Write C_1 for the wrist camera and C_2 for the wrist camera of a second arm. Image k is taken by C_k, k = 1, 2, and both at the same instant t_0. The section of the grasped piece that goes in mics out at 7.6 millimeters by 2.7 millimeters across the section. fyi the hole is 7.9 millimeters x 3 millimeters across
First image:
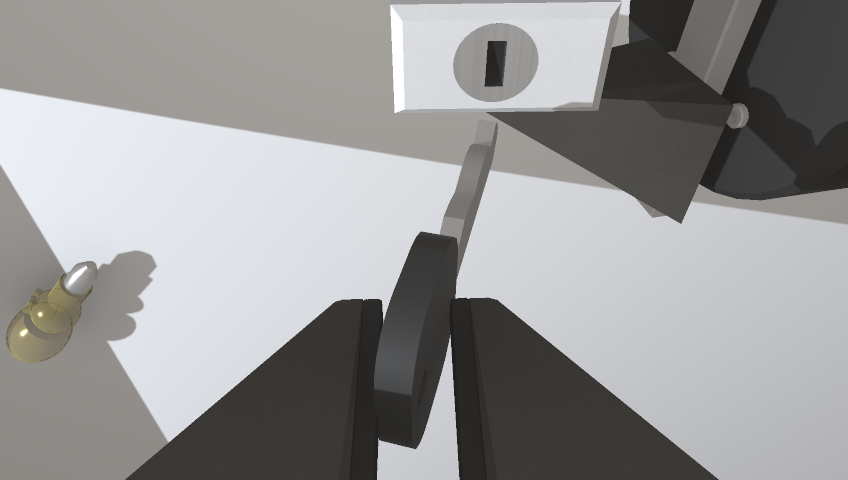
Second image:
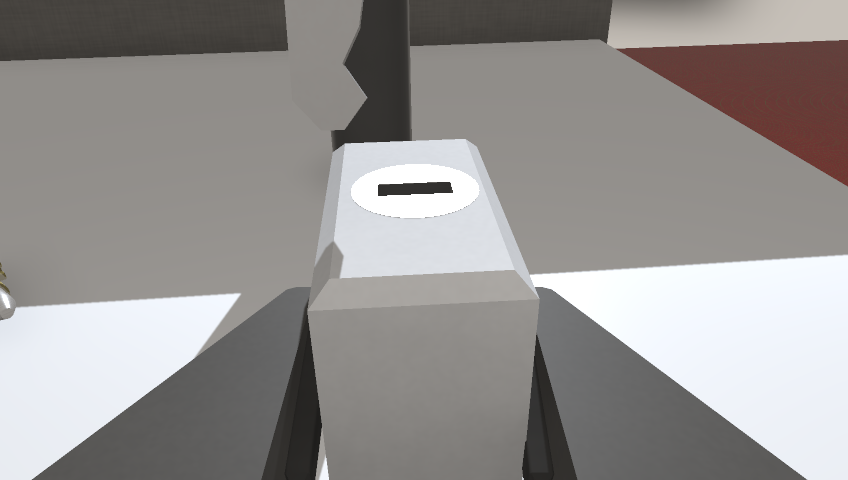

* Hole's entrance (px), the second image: (415, 188)
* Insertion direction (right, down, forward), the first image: [-0.01, -0.68, 0.73]
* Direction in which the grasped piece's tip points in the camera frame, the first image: [0.26, -0.65, 0.71]
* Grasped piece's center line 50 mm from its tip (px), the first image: (404, 387)

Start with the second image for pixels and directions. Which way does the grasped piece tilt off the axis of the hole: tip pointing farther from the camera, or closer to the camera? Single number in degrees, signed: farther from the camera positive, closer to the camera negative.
-15
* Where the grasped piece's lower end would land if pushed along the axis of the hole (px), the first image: (485, 108)
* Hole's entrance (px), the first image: (495, 64)
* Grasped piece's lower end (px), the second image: (333, 129)
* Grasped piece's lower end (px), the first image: (489, 130)
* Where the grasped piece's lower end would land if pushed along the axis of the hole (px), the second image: (339, 188)
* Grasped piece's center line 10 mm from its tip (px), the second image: (327, 25)
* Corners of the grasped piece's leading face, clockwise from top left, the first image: (481, 122), (498, 125), (496, 137), (480, 134)
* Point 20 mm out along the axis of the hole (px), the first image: (510, 133)

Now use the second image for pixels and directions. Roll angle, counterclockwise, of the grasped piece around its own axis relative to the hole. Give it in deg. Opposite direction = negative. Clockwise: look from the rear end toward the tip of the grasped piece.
0
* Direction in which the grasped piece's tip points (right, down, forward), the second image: [0.03, 0.97, 0.24]

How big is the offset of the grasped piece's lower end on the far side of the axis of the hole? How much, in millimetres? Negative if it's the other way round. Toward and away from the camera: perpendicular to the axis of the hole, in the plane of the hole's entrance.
1.2

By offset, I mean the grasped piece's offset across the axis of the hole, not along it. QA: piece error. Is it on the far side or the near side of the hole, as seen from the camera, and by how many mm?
Far side, 1.2 mm
